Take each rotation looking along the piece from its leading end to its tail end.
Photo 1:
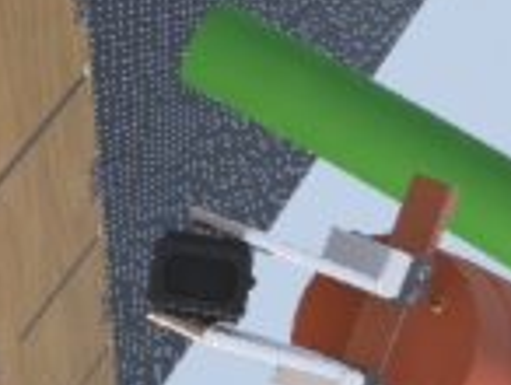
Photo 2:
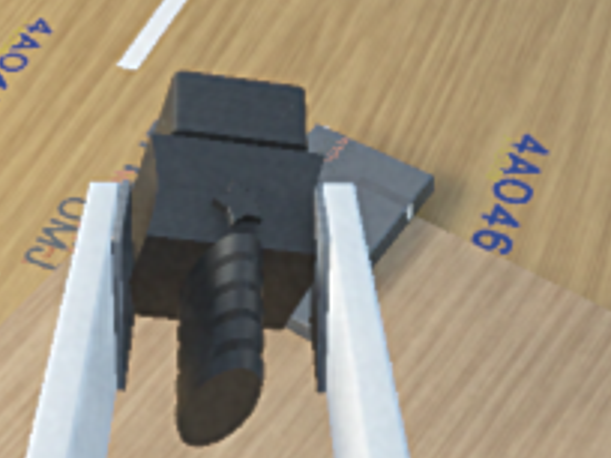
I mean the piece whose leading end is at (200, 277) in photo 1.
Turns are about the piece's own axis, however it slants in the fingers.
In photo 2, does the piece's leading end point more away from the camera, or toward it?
away

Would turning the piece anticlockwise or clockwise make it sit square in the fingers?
clockwise
